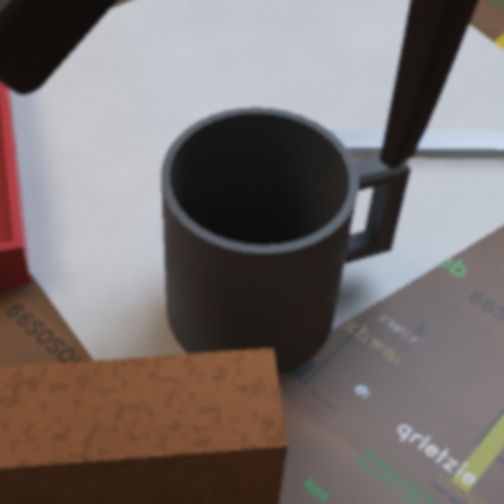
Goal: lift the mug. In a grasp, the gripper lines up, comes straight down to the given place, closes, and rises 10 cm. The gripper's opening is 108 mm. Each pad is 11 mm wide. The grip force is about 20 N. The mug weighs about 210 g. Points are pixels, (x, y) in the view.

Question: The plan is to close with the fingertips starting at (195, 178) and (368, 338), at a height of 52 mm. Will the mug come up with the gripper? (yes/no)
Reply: yes
